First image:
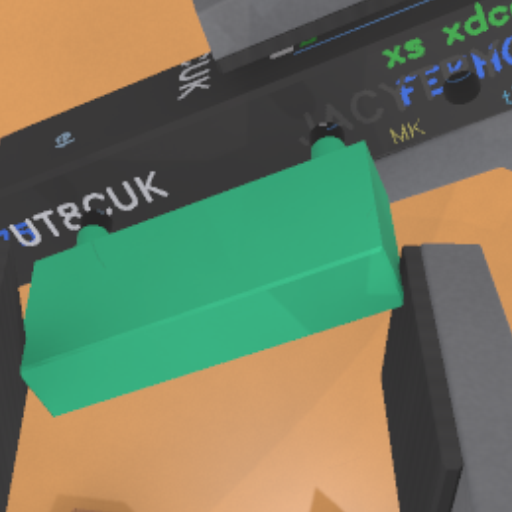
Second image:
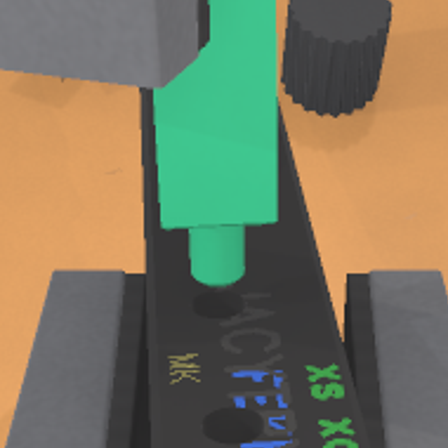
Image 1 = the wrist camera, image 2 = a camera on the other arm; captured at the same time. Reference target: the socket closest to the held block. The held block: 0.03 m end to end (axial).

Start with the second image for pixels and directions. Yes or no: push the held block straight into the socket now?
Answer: Yes. It's lined up and straight, so slide it straight in.
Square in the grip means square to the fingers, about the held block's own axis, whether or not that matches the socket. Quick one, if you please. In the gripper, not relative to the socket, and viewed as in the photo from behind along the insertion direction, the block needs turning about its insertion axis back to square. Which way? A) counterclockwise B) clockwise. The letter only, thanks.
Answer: B
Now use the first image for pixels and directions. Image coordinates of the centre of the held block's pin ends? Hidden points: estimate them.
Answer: (207,194)
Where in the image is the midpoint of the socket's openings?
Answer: (207,182)
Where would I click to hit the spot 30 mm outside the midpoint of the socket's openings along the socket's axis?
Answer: (205,324)
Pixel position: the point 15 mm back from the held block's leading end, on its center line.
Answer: (206,261)
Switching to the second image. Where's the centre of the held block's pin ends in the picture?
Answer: (207,189)
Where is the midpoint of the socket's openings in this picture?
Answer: (207,215)
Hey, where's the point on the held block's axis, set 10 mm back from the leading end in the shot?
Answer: (203,95)
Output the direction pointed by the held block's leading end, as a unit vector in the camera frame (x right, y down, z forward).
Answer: [0.01, 0.83, 0.56]
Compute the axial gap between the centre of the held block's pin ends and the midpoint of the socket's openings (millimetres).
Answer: 2.9
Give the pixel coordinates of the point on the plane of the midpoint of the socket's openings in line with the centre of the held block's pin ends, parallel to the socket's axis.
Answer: (208,215)
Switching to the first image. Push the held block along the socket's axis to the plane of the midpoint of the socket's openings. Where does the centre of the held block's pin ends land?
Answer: (207,181)
